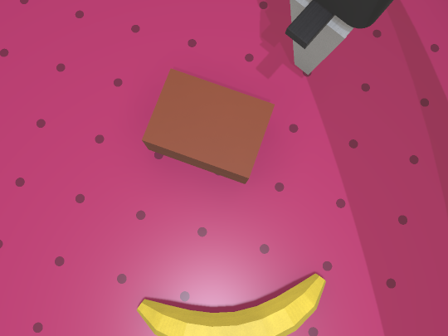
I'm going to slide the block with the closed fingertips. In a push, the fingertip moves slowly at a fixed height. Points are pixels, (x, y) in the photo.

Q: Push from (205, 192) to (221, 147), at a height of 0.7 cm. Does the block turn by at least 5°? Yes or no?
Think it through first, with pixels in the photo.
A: In the photo, it goes mostly up.
The center of mass is at (208, 128).
The push's line passes right of the center of mass.
Pushing up, right of the center of mass, turns it counterclockwise.
Answer: Yes
